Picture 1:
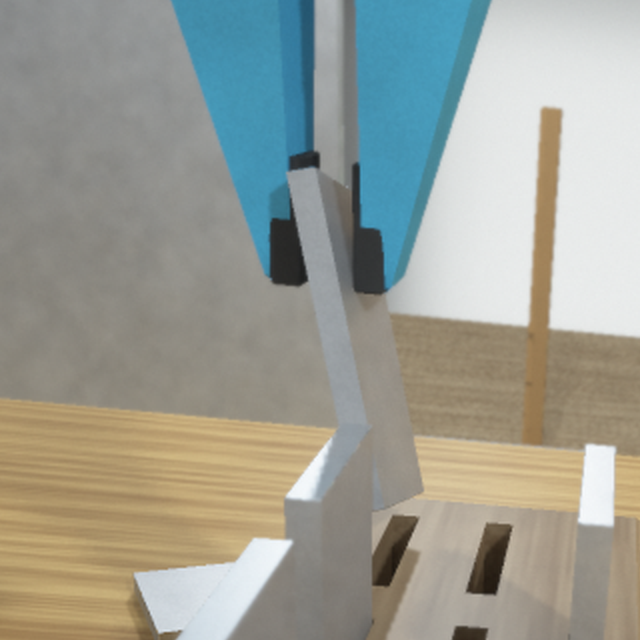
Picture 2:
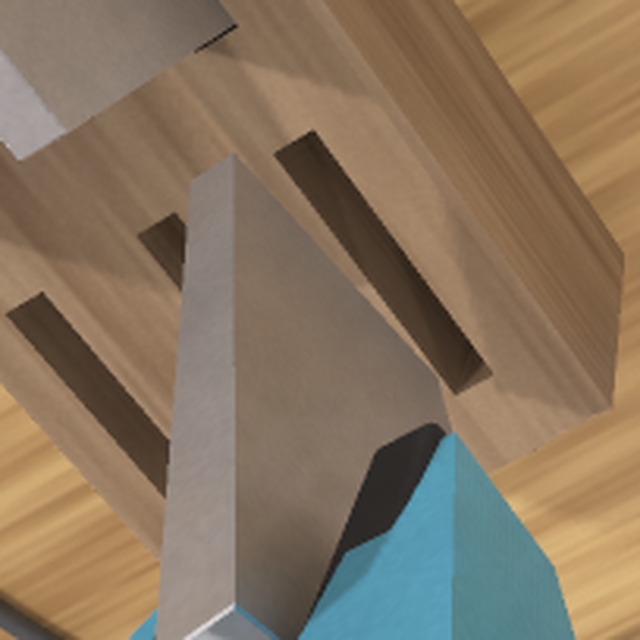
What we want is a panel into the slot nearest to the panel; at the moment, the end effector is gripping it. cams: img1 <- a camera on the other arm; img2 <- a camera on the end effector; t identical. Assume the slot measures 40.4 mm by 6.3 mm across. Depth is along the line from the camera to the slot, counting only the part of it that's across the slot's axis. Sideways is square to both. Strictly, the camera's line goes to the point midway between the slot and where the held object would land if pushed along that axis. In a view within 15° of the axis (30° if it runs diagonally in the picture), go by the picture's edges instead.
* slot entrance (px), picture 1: [391, 548]
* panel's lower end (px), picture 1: [393, 502]
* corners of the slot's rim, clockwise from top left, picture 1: [392, 514], [420, 516], [389, 586], [357, 584]
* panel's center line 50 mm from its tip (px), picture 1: [343, 256]
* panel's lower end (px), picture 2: [323, 285]
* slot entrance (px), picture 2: [387, 267]
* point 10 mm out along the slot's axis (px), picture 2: [366, 305]
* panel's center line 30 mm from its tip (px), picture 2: [346, 453]
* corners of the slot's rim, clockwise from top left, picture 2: [272, 153], [313, 129], [494, 374], [455, 396]
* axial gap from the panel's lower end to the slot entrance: 1.3 cm
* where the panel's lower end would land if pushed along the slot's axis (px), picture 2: [353, 238]
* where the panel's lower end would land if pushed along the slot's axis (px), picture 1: [392, 558]
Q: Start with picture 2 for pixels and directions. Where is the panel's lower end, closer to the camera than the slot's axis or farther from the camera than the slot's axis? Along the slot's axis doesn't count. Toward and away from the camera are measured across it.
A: closer
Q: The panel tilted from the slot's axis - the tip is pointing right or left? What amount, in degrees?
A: left, 20 deg
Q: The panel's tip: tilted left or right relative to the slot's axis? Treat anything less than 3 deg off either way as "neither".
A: left
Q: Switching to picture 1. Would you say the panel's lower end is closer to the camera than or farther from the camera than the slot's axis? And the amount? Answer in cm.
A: closer, 0.6 cm
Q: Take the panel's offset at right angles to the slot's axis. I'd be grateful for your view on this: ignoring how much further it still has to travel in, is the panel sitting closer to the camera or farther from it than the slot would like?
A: closer
